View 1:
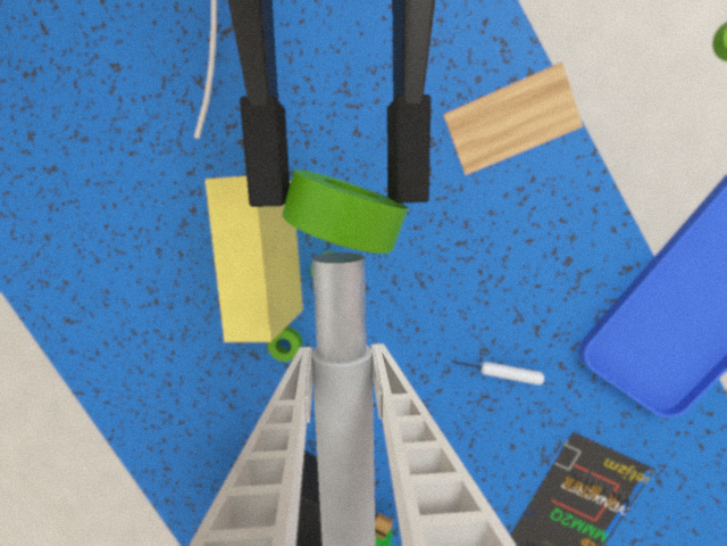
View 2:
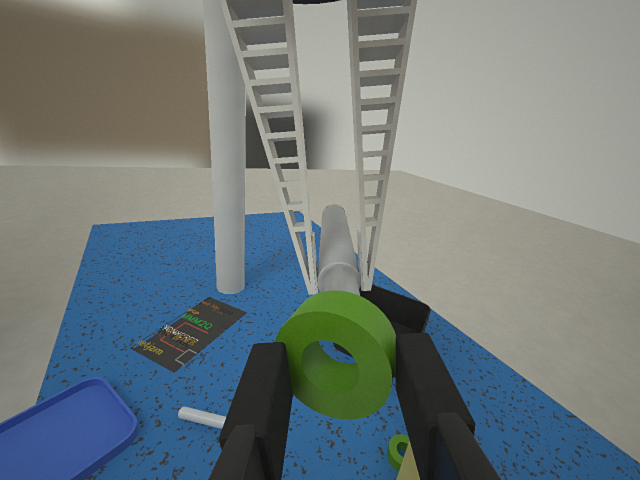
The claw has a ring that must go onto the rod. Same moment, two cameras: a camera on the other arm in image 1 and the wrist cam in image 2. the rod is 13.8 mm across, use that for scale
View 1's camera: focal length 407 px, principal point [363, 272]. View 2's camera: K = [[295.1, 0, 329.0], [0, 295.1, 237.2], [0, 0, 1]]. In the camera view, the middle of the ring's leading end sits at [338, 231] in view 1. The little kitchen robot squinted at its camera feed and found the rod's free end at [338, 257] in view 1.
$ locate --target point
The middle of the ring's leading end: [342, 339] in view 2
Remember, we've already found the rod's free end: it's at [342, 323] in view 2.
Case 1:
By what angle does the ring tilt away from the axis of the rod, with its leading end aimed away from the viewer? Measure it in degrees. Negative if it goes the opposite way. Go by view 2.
+4
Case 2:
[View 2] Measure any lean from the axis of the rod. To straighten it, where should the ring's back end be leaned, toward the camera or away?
It should be leaned away from the camera.
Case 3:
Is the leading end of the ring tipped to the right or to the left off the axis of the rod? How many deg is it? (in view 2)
19° right
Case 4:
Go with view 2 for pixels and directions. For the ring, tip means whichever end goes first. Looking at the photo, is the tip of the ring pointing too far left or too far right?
It's pointing too far right.
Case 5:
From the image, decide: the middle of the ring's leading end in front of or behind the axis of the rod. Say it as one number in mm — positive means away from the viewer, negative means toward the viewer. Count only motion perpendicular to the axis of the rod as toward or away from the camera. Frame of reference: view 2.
0
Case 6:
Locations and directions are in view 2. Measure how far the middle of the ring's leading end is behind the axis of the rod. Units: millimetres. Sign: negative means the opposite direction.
0
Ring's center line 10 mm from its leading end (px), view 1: [350, 194]
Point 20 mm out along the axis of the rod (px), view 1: [335, 180]
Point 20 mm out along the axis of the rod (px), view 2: [346, 374]
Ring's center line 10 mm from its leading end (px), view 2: [331, 363]
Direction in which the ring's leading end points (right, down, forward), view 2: [0.33, -0.27, 0.91]
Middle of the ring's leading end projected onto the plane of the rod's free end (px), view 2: [341, 325]
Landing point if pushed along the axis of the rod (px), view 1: [339, 257]
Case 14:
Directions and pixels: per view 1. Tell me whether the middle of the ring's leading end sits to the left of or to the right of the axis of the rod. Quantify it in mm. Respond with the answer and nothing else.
0 mm
